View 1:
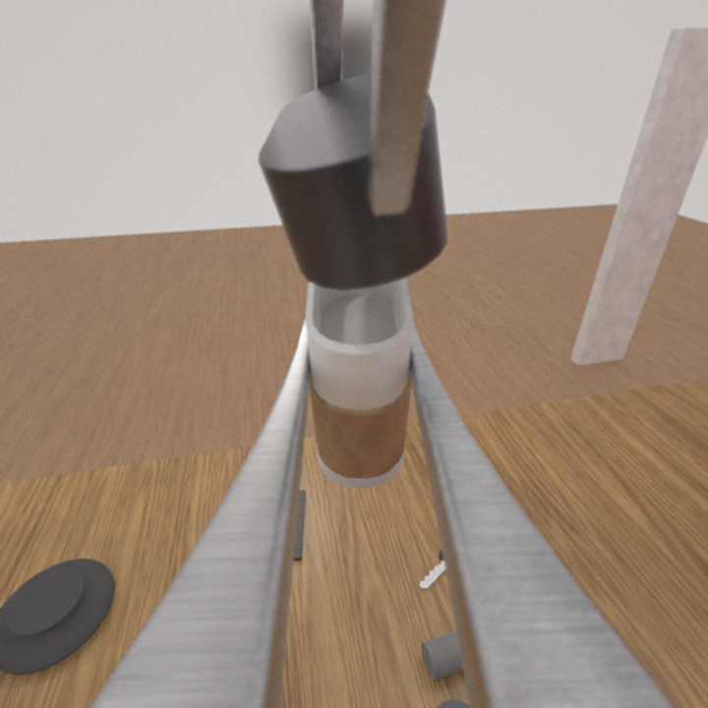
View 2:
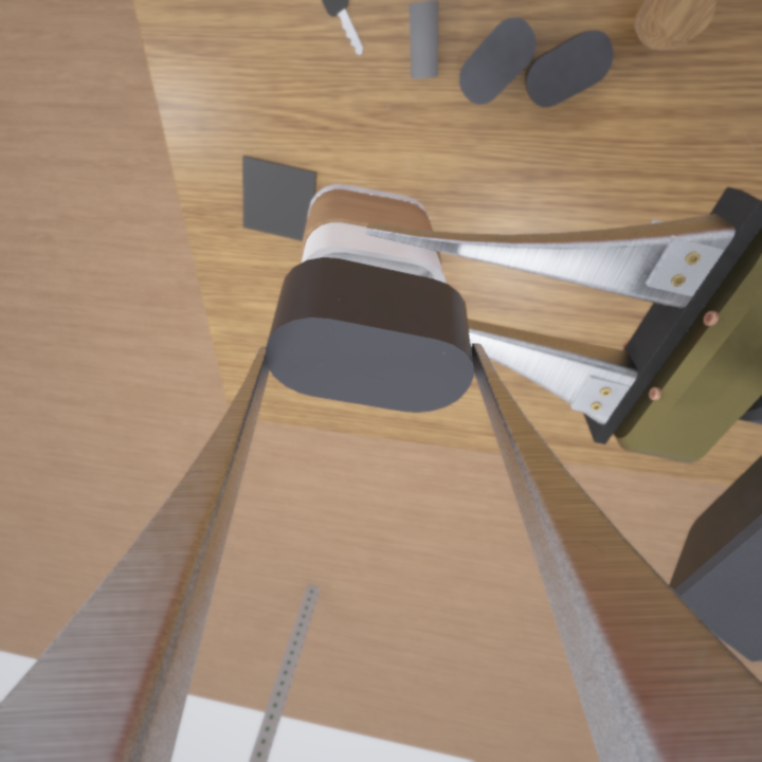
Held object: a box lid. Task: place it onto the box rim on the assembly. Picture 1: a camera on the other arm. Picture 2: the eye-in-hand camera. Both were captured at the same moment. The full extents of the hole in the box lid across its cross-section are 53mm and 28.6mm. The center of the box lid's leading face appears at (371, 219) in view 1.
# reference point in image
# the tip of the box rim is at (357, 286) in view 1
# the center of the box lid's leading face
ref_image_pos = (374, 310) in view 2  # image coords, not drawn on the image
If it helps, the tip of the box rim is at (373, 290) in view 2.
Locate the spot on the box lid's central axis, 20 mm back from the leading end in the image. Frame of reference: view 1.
(351, 133)
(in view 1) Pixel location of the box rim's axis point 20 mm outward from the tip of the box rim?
(356, 219)
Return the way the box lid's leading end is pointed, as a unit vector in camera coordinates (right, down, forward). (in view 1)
[0.24, 0.71, 0.66]
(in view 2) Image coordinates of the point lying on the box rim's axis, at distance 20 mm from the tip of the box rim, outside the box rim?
(375, 320)
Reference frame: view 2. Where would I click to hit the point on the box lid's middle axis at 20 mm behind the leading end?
(371, 358)
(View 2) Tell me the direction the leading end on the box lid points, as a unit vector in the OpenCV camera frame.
[0.04, -0.77, 0.63]
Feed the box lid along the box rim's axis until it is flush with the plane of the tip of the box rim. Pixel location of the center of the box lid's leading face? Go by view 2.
(372, 280)
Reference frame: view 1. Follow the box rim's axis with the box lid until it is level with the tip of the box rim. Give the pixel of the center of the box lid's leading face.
(370, 284)
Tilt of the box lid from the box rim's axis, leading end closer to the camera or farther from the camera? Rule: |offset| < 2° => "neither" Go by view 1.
neither
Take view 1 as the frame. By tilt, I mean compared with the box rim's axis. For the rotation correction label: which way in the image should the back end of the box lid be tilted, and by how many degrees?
Right, 13°
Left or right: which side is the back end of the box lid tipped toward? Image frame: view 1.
Left
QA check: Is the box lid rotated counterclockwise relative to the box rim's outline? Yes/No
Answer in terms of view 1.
No
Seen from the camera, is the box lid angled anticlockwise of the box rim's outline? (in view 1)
No
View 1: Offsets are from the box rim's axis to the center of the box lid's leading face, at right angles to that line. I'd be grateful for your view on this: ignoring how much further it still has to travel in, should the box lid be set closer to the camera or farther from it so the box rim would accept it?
closer
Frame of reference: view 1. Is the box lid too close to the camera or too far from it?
Too far
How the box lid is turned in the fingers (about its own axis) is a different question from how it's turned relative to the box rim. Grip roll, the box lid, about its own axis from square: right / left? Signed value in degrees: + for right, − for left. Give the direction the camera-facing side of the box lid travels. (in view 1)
-13
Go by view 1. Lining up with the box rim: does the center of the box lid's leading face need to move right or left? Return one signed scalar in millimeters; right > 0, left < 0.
-3.5
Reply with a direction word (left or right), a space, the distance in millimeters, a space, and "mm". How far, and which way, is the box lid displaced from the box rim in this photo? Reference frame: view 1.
right 3.5 mm
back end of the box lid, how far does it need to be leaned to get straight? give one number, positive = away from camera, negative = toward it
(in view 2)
-12°
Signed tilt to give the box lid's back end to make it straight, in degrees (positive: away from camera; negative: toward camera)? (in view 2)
-12°
